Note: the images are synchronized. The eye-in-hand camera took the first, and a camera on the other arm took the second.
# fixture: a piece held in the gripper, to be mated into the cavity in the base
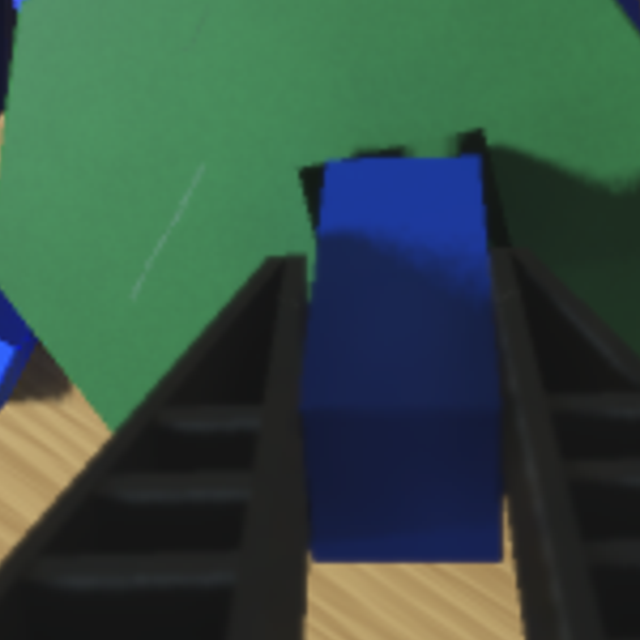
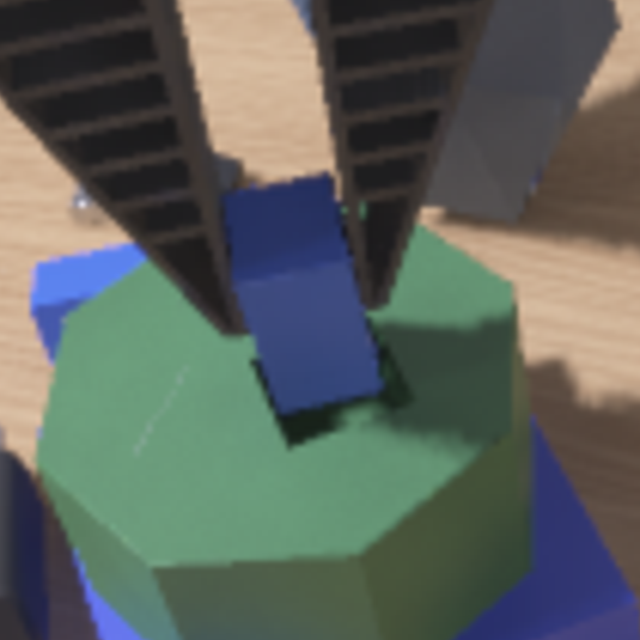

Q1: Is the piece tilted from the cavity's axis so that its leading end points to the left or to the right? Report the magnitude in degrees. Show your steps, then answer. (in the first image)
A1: Leading end at x=405, y=220
30 mm back along its center line: x=403, y=445
If it were straight, that would be at x=406, y=366
The difference has a component of 4.4 px to the left
At about 12.75 px/mm, that's 4.4 / 12.75 = 0.3 mm
Its back end leans asin(0.3 / 30) = 1° that way, so its leading end points to the right
Final answer: 1° right
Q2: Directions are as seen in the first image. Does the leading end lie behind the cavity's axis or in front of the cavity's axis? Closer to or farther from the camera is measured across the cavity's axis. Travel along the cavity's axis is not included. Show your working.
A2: The first image: leading end at x=405, y=220, cavity at x=411, y=237
The second image: leading end at x=322, y=358, cavity at x=331, y=380
Let g be the gap along the axis, d the offset away from the first image's camera, and s the offset to the right in the first image
s ≈ -0.6 mm
In the first image it looks -1.7 mm out along the axis: 0.38 g + 0.93 d + 0.01 s = -1.7
In the second image it looks 3.3 mm out along the axis: 0.69 g - 0.72 d - 0.05 s = 3.3
Solving: g = 2.0 mm, d = -2.6 mm
Final answer: In front
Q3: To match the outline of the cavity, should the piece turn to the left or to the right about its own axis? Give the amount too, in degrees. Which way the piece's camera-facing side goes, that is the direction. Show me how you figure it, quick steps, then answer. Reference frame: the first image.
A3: Across its leading end, its midline runs from x=331, y=221 to x=480, y=219
Matched to the cavity, that would run from x=333, y=233 to x=478, y=206
So it's rolled about 11° to the right
Final answer: 11° left
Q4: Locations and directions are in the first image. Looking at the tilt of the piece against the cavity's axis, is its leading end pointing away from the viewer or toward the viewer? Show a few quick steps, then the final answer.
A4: If it were straight, the piece would be seen about 22° from end-on
It's seen about 35° from end-on
Its back end leans 35 - 22 = 13° away from the viewer, so its leading end points toward the viewer
Final answer: Toward
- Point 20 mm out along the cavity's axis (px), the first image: x=413, y=328
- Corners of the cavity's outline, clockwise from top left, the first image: x=296, y=168, x=483, y=127, x=526, y=307, x=341, y=345
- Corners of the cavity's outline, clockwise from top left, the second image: x=248, y=359, x=372, y=314, x=416, y=402, x=287, y=449
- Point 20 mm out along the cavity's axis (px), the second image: x=307, y=281
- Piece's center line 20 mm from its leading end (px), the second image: x=300, y=285
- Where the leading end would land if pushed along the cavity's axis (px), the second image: x=325, y=367
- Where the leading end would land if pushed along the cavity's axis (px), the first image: x=405, y=213
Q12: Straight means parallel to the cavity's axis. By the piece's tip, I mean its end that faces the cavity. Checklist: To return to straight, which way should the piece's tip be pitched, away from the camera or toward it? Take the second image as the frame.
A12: The tip should be pitched 13° toward the camera.
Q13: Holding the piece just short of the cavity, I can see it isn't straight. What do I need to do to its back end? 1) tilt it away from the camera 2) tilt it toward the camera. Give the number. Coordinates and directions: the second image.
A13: 1
